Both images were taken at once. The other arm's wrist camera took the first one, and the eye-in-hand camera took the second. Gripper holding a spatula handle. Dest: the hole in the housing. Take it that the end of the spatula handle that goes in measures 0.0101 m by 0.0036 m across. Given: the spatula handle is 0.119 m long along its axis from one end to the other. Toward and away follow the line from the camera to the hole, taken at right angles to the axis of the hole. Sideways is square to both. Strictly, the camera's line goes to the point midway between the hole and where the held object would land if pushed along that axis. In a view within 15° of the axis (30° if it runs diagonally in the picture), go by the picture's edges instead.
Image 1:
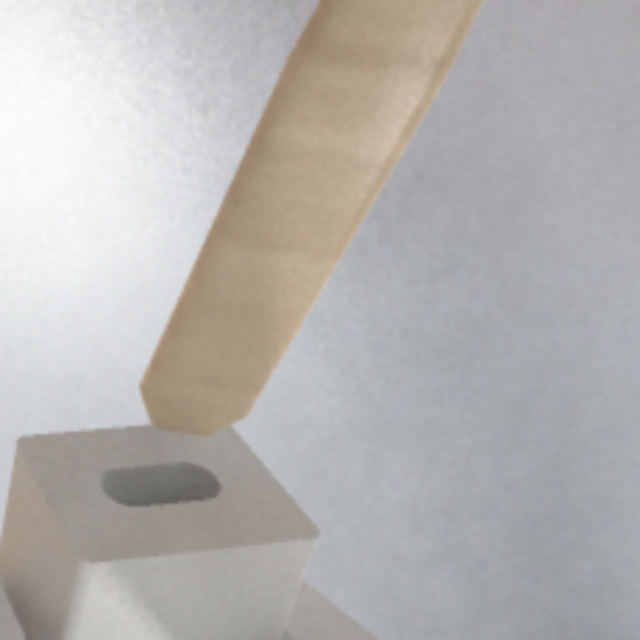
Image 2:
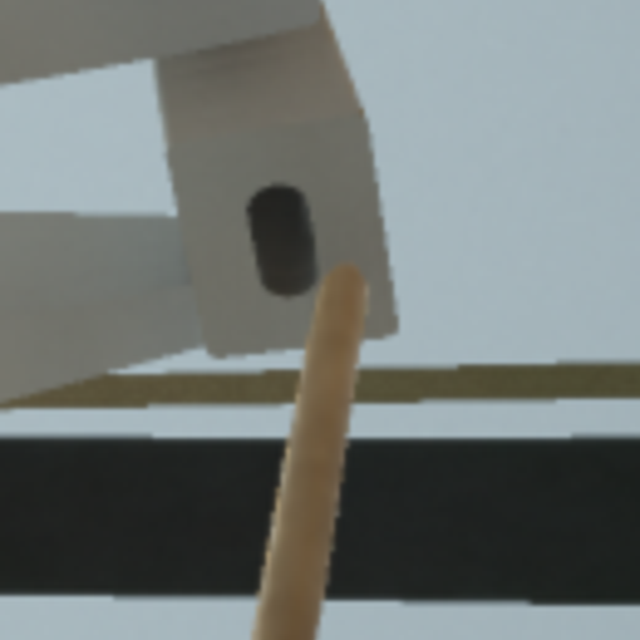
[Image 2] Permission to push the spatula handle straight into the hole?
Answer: Not yet. Swing the spatula handle's rear end 14° to the right, pivoting on its leading end. Turn it 18° anticlockwise, as seen from its rear end. Move the spatula handle 3.4 mm to the left and 3.5 mm nearer to the camera. Then push it straight in.
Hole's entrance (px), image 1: (160, 483)
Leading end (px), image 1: (180, 423)
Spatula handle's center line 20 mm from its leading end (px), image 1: (257, 275)
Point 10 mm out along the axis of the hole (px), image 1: (182, 398)
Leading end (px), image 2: (341, 291)
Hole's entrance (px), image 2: (283, 241)
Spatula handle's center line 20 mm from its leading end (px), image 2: (315, 443)
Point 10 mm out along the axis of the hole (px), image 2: (300, 308)
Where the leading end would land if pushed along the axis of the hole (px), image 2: (334, 266)
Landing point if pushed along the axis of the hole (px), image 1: (172, 454)
